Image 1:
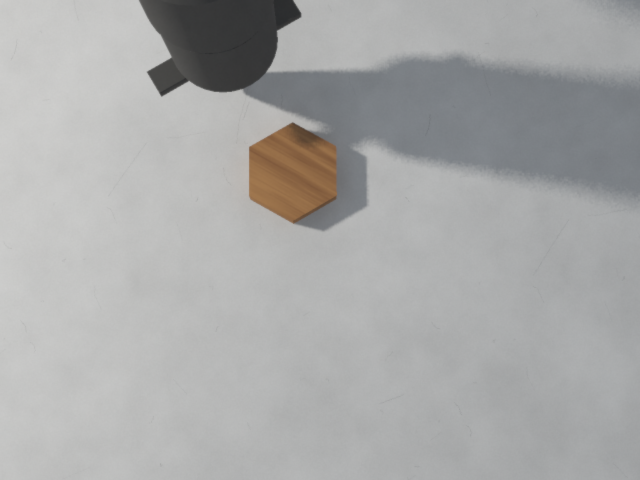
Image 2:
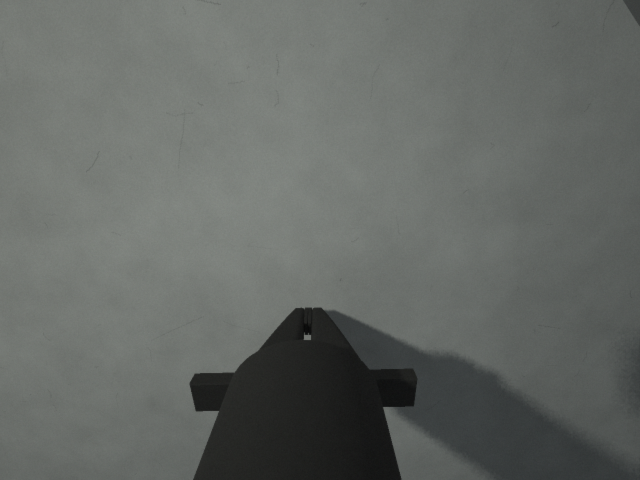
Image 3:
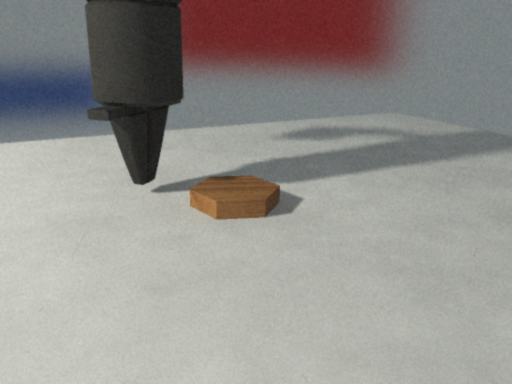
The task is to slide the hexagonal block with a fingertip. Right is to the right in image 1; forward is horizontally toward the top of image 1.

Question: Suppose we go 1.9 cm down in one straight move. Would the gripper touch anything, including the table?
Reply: Yes
